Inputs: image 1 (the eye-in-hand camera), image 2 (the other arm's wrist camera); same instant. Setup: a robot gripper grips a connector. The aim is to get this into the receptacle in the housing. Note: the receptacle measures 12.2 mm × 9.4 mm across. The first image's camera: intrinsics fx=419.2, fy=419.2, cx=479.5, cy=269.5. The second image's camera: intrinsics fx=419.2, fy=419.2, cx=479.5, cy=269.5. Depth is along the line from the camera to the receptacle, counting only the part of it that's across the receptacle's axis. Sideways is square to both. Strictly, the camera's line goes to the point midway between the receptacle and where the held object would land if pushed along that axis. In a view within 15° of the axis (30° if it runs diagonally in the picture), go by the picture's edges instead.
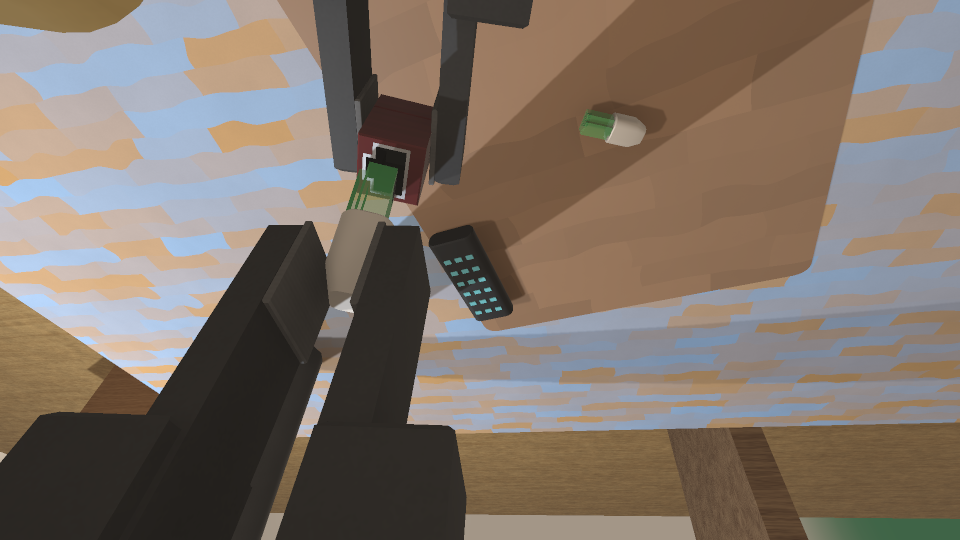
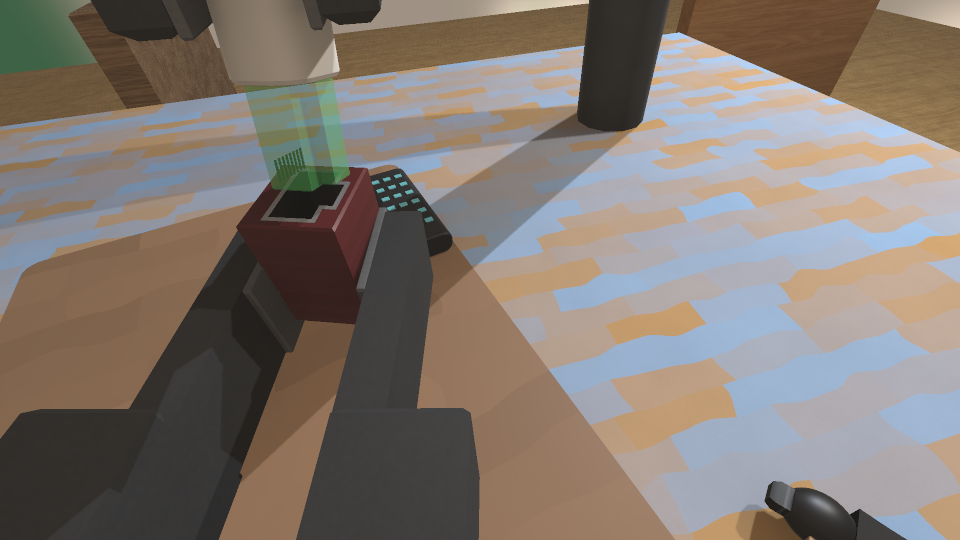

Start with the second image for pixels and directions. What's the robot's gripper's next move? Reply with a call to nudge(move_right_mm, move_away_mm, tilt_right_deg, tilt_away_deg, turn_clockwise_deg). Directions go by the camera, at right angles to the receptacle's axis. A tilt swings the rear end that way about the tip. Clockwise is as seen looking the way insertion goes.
nudge(-1.9, -0.6, -9, -14, -3)
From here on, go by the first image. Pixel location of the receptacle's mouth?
(389, 172)
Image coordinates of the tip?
(382, 180)
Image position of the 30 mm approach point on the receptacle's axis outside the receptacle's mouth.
(358, 249)
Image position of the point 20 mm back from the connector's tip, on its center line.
(362, 248)
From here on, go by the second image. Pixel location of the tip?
(312, 178)
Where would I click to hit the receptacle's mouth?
(305, 193)
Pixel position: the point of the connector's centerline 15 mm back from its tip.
(289, 79)
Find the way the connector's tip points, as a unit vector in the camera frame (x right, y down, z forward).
[0.02, 0.86, 0.52]
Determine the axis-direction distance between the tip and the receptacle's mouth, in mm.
1.8 mm
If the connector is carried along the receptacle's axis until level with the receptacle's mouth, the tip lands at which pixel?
(316, 188)
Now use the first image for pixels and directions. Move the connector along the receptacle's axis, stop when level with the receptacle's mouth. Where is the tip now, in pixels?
(384, 176)
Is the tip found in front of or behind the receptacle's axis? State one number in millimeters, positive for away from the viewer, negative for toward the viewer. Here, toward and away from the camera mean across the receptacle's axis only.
+1.9
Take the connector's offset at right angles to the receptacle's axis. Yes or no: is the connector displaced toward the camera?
No
